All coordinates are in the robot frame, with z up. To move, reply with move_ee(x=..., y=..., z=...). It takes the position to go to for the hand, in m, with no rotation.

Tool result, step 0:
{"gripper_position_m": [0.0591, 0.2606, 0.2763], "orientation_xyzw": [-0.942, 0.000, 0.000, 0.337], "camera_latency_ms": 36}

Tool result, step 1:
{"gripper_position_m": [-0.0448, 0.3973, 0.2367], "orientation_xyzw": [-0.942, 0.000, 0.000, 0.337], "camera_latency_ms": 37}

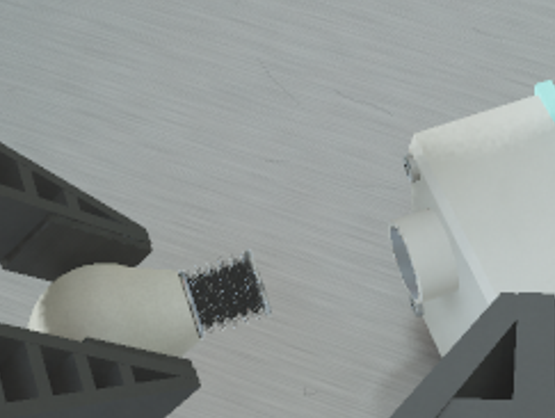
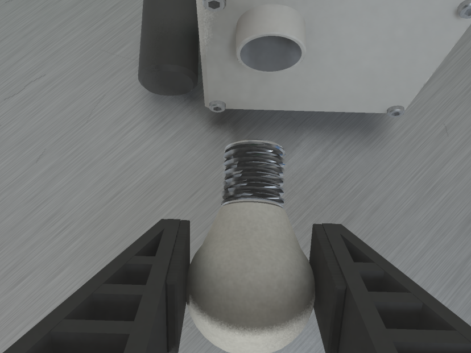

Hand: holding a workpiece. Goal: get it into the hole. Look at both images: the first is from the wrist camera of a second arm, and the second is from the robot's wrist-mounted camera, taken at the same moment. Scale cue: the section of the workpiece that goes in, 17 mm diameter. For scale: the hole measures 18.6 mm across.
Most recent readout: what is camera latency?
37 ms
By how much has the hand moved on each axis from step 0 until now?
[-0.1039, 0.1367, -0.0396]
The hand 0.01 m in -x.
move_ee(x=-0.0548, y=0.3973, z=0.2367)
